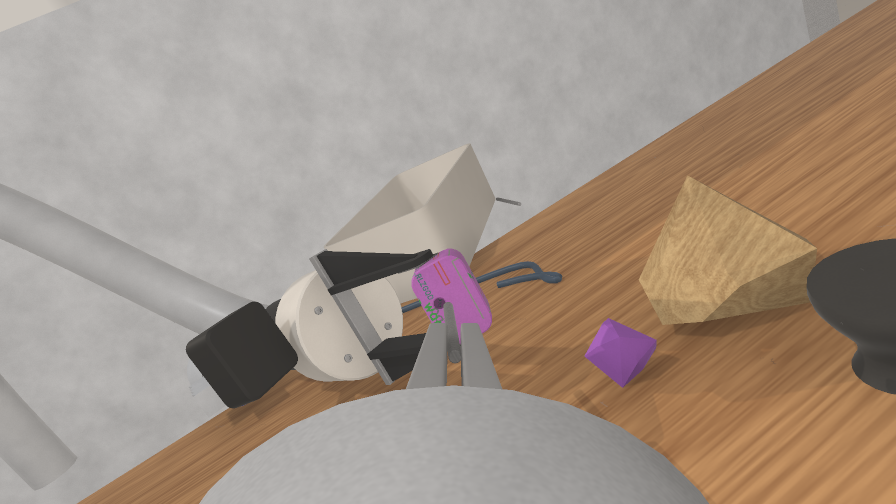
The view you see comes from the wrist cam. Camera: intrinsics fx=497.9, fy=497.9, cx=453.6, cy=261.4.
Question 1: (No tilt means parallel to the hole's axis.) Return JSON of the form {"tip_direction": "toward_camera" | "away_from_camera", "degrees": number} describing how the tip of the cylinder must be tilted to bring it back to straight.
{"tip_direction": "toward_camera", "degrees": 3}

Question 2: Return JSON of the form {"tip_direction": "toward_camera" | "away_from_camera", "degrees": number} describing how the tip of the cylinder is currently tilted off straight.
{"tip_direction": "away_from_camera", "degrees": 3}

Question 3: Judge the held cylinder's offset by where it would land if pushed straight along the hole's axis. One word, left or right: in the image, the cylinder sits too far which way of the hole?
right

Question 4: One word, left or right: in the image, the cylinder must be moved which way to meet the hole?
left

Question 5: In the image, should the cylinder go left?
Yes

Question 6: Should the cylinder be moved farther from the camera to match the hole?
Yes

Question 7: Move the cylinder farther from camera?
Yes

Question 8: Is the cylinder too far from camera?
No

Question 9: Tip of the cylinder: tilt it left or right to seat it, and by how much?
Right by 2°

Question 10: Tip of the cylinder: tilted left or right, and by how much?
Left by 2°
